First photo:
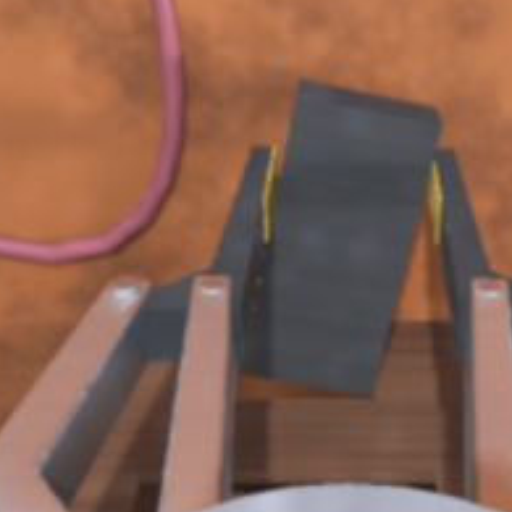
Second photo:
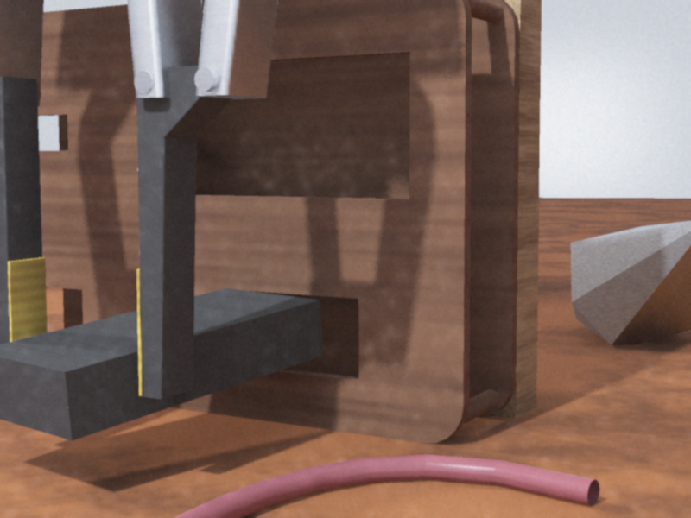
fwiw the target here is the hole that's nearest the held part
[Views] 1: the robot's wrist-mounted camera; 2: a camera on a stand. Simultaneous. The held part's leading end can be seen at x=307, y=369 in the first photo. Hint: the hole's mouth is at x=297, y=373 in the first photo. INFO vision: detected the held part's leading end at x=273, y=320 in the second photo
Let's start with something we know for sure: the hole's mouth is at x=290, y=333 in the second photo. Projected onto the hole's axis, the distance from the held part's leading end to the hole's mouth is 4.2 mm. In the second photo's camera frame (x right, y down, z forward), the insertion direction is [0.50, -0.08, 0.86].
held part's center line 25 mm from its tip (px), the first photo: x=326, y=287
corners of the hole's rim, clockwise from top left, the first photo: x=226, y=348, x=373, y=349, x=374, y=399, x=216, y=399
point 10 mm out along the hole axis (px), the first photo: x=297, y=343
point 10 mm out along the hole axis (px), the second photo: x=269, y=338
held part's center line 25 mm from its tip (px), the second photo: x=200, y=341
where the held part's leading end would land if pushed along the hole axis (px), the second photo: x=282, y=318
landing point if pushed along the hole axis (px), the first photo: x=307, y=382
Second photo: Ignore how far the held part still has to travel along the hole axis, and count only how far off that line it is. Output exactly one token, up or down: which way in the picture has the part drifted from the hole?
up
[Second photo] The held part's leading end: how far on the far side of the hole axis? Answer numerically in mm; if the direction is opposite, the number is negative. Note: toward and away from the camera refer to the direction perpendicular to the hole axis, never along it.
1.6
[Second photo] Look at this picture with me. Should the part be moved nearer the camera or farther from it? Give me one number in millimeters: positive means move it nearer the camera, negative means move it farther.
+1.6 mm
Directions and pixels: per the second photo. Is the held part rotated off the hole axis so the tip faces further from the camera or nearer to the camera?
nearer
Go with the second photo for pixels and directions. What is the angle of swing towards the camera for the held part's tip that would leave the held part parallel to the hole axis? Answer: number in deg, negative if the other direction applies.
-13
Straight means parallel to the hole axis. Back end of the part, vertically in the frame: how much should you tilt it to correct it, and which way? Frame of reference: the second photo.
2°, up
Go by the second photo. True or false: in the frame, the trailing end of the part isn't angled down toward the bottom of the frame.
False
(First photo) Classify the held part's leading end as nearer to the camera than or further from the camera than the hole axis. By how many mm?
3.9 mm nearer
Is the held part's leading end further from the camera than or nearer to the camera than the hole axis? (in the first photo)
nearer
